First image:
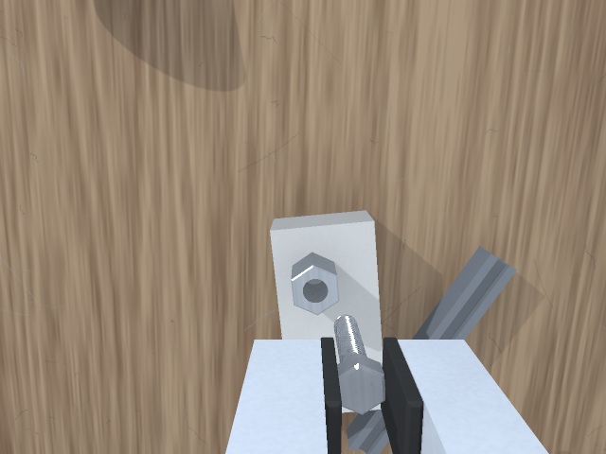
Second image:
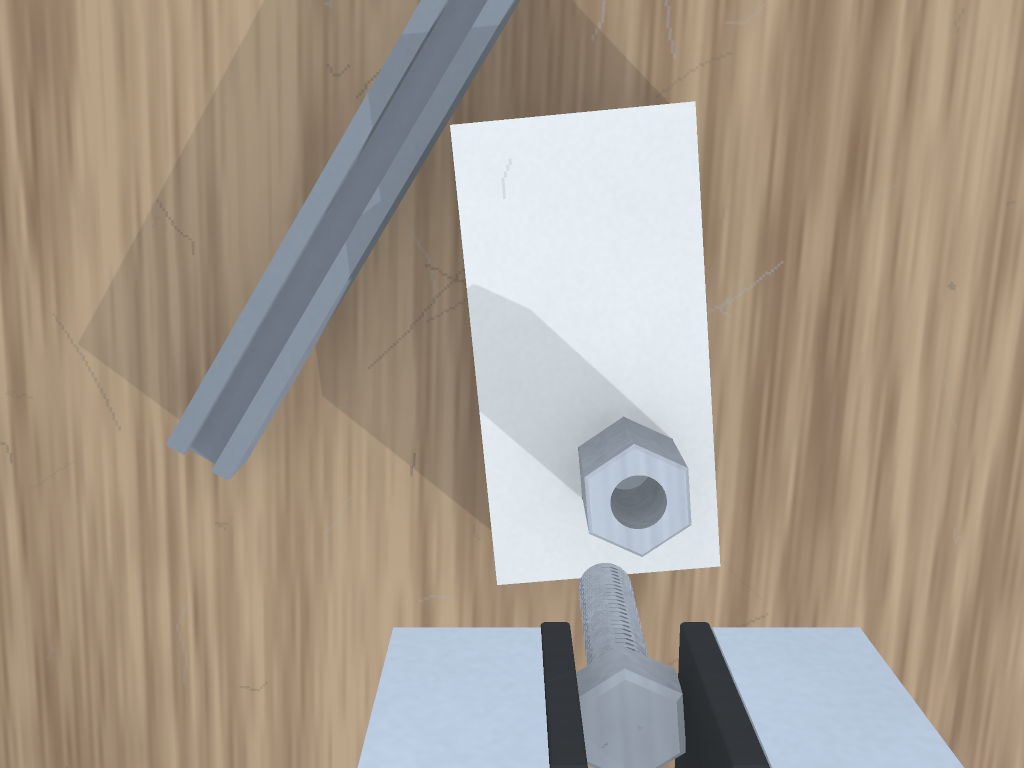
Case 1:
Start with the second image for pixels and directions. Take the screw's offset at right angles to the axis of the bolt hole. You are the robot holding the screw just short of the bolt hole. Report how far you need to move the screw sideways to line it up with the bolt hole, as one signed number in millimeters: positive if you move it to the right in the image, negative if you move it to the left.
+5.6 mm
